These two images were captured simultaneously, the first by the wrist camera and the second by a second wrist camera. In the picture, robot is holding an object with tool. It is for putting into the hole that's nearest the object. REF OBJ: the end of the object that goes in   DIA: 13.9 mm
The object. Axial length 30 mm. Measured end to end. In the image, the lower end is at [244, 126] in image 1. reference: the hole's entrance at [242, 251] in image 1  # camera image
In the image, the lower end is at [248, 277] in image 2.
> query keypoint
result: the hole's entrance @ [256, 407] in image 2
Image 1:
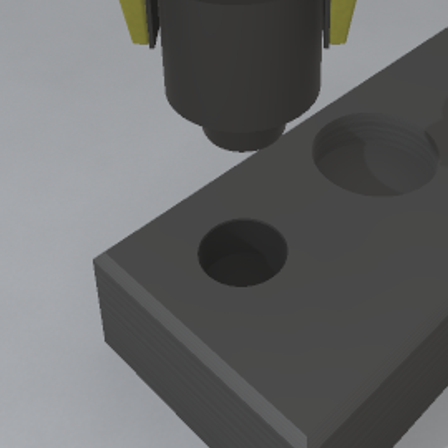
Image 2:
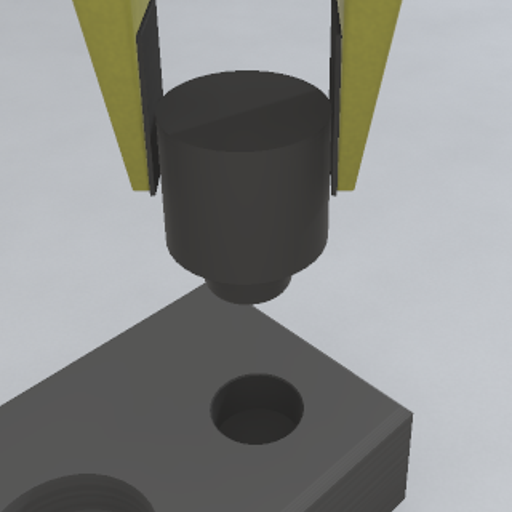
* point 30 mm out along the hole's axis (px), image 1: [238, 119]
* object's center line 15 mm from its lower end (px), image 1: [242, 50]
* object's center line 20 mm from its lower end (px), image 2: [245, 170]
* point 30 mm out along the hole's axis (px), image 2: [253, 270]
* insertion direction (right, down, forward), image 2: [0.00, 0.88, 0.48]
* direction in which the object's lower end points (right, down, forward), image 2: [0.00, 0.88, 0.48]
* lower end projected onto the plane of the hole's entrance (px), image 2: [251, 407]
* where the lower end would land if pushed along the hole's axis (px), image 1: [247, 250]

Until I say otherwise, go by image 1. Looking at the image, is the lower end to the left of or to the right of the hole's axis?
right

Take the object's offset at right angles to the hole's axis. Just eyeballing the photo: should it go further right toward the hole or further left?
It should go further left.
